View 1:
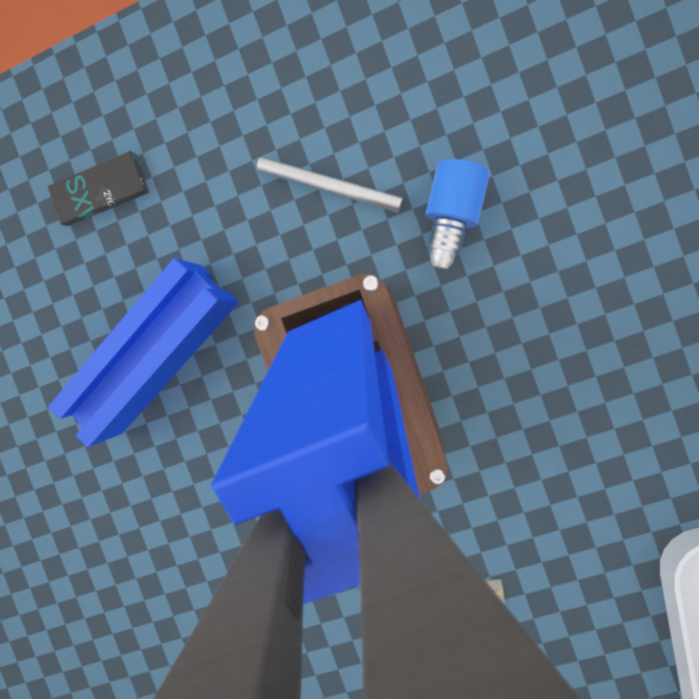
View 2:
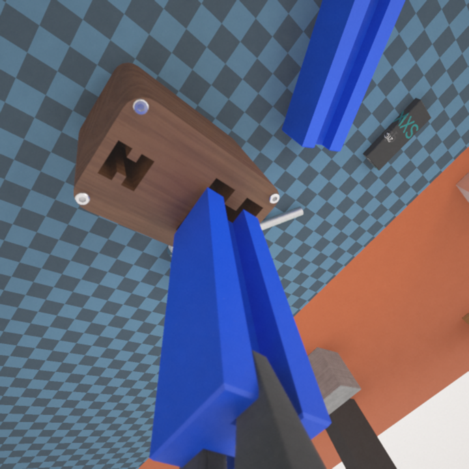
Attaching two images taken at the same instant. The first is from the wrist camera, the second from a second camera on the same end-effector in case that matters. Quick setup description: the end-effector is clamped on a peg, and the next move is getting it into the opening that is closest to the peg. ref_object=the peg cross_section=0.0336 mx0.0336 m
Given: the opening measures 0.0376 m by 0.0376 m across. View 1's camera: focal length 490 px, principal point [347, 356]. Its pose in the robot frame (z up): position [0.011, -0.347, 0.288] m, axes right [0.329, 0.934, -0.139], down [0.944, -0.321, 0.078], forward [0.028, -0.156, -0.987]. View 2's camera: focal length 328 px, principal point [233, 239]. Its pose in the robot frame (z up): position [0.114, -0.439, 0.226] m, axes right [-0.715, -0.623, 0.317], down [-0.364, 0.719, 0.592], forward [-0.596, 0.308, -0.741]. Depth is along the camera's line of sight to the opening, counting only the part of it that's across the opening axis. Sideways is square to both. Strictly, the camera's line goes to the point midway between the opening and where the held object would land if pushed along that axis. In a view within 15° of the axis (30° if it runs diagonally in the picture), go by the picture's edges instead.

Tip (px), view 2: [215, 225]
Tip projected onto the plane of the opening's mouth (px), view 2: [212, 219]
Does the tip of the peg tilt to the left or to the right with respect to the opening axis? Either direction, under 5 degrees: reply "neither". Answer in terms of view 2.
Right
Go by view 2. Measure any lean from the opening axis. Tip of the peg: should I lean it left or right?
Left.
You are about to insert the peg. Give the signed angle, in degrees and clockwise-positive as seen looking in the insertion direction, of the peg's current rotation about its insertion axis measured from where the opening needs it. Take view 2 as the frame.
-4°
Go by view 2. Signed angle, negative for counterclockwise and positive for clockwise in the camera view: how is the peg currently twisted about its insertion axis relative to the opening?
-4°
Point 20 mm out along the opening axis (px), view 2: [231, 239]
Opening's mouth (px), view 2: [220, 218]
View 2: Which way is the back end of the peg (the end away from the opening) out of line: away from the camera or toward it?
Toward it
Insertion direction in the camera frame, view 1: [0.14, -0.08, 0.99]
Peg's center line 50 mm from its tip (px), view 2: [222, 280]
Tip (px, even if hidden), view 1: [340, 350]
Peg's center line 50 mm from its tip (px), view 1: [336, 395]
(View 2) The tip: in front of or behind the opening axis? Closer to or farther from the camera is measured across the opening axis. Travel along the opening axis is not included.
In front
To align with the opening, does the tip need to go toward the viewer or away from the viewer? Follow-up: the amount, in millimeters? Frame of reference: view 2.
Away, 2 mm
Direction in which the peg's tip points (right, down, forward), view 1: [0.01, -0.31, 0.95]
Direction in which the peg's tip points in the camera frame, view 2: [-0.10, -0.50, 0.86]
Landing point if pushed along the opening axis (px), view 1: [342, 349]
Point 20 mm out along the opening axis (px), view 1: [325, 346]
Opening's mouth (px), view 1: [333, 344]
